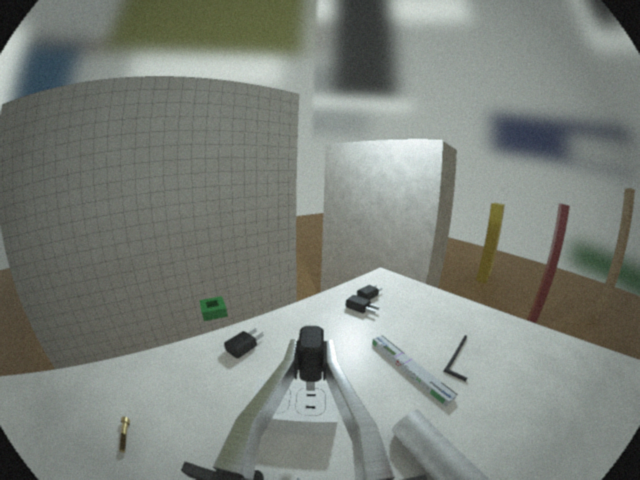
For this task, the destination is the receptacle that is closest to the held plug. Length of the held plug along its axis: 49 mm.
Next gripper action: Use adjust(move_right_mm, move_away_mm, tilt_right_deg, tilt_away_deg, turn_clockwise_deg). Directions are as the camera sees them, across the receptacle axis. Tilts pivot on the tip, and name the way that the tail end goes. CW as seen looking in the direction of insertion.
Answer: adjust(-0.1, 0.0, 0, 0, 0)
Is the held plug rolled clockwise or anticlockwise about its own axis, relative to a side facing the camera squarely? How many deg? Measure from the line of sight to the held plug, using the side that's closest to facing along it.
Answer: Clockwise, 2.1°
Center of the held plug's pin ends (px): (311, 383)
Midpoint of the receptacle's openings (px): (310, 401)
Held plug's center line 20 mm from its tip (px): (311, 366)
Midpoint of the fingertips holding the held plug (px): (311, 349)
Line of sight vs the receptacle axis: 33.7°
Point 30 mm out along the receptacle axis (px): (310, 379)
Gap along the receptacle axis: 24.6 mm
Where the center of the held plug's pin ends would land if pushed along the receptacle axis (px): (310, 401)
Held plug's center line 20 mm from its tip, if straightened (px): (311, 366)
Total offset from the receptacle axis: 0.1 mm
